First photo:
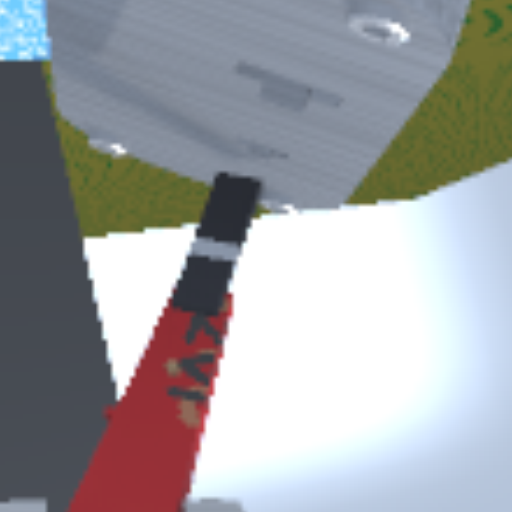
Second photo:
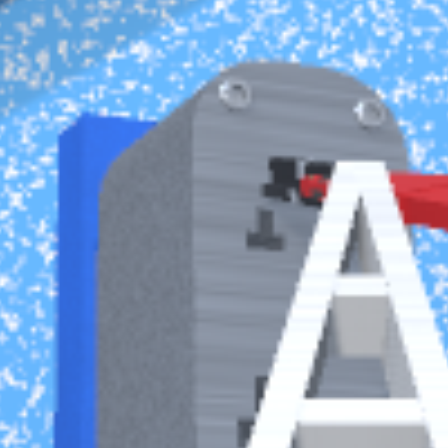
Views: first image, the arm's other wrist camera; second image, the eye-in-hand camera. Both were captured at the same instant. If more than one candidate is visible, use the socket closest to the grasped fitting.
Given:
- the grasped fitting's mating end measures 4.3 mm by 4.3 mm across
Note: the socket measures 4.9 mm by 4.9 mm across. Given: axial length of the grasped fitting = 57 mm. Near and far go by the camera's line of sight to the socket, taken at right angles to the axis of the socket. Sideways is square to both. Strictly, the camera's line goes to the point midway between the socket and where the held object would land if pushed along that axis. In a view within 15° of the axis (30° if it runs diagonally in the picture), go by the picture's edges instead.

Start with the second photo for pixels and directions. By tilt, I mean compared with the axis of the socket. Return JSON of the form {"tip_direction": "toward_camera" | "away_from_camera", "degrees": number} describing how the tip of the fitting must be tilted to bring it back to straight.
{"tip_direction": "toward_camera", "degrees": 12}
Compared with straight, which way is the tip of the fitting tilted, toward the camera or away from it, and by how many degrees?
Away from the camera, 12°
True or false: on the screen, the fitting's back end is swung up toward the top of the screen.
False
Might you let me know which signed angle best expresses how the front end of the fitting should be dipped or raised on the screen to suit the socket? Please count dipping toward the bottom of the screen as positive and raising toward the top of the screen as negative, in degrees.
+17°
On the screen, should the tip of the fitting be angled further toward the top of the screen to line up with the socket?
No
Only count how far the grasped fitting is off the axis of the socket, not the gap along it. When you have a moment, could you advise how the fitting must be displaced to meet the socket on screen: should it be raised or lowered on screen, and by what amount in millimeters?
Lowered, 4.7 mm
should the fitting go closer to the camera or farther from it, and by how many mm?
closer to the camera, 3.6 mm
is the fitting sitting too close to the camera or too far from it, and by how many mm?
too far from the camera, 3.6 mm
